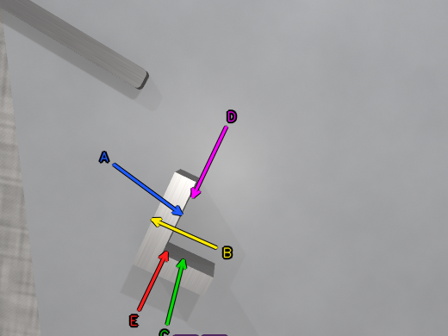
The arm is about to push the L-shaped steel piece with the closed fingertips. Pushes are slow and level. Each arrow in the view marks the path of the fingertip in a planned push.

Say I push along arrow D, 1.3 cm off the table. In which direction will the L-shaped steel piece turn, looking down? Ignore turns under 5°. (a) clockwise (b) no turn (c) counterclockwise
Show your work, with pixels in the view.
The push goes from (226, 127) to (193, 196).
In the view, it goes mostly down.
The center of mass is at (173, 236).
The push's line passes through the center of mass.
Pushing down, through the center of mass, slides it with almost no turn.
Answer: b
